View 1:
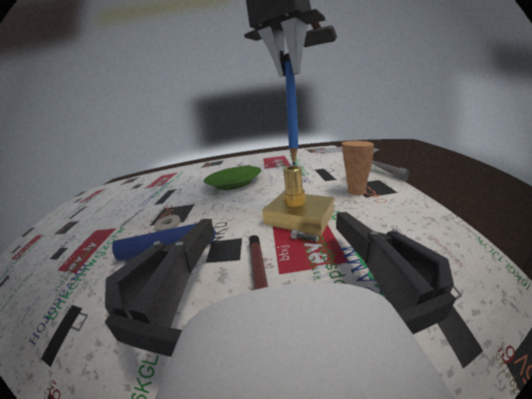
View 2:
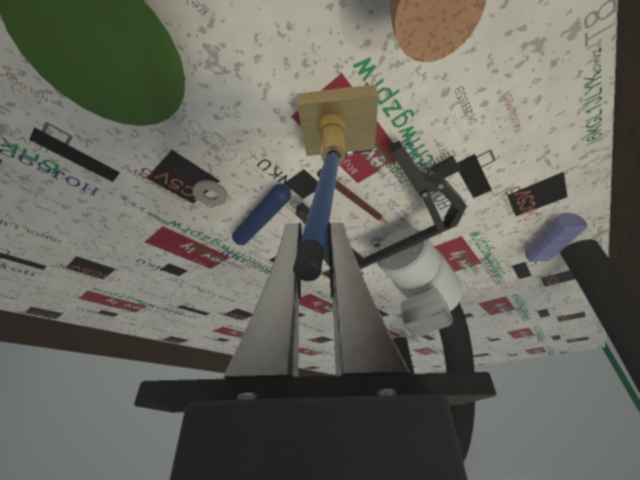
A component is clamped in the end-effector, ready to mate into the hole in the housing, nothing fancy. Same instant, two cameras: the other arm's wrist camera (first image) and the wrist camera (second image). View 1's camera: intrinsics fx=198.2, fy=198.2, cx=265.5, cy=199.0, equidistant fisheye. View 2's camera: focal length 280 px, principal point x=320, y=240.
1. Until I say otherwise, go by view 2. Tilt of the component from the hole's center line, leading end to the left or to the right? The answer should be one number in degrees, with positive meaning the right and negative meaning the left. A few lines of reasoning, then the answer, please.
Leading end at x=333, y=152
50 mm back along its center line: x=327, y=180
If it were straight, that would be at x=337, y=204
The difference has a component of 8.2 px to the left
At about 1.67 px/mm, that's 8.2 / 1.67 = 4.9 mm
Its rear end leans asin(4.9 / 50) = 6° that way, so its leading end points to the right
=> 6
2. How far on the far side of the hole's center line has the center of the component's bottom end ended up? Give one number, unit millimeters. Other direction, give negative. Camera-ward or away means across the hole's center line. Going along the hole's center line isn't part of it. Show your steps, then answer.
View 2: leading end at x=333, y=152, hole at x=333, y=156
View 1: leading end at x=293, y=166, hole at x=292, y=167
Let g be the gap along the axis, d the offset away from view 2's camera, and s the offset to the right in view 2
s ≈ 0.4 mm
In view 2 it looks -2.3 mm out along the axis: 0.62 g + 0.78 d = -2.3
In view 1 it looks 1.1 mm out along the axis: 0.96 g - 0.25 d - 0.12 s = 1.1
Solving: g = 0.4 mm, d = -3.2 mm
=> -3.2
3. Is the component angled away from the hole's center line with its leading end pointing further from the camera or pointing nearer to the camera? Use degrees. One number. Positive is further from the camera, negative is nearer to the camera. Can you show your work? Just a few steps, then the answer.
Leading end at x=333, y=152
50 mm back along its center line: x=327, y=180
If it were straight, that would be at x=337, y=204
The difference has a component of 21.0 px nearer to the camera
At about 1.18 px/mm, that's 21.0 / 1.18 = 17.8 mm
Its rear end leans asin(17.8 / 50) = 21° that way, so its leading end points further from the camera
=> 21
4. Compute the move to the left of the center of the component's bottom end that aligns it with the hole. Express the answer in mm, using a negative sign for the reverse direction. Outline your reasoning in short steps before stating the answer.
Leading end at x=333, y=152, hole at x=333, y=156
Gap along the axis ≈ 0.3 mm
Pushed straight in, it lands at x=333, y=152
Its miss has a component of 0.5 px to the right
Scale that way ≈ 1.38 px/mm
Offset = 0.5 / 1.38 = 0.4 mm
=> 0.4
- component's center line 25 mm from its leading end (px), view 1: x=293, y=141
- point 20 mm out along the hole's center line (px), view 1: x=290, y=147
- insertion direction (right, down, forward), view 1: [0.12, 0.90, 0.41]
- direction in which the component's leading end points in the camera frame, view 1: [0.01, 1.00, 0.07]
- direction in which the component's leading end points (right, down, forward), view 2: [0.11, -0.57, 0.81]
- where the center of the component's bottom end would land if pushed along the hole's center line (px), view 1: x=294, y=167
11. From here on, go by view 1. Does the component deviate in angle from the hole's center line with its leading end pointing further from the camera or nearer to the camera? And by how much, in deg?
21° nearer
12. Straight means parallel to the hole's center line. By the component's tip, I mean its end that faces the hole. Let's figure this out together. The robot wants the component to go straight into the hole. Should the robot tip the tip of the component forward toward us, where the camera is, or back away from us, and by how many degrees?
Back away from us, 21 degrees.
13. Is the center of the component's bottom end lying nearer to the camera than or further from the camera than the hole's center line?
further
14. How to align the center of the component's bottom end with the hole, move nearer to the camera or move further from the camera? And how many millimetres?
2.8 mm nearer
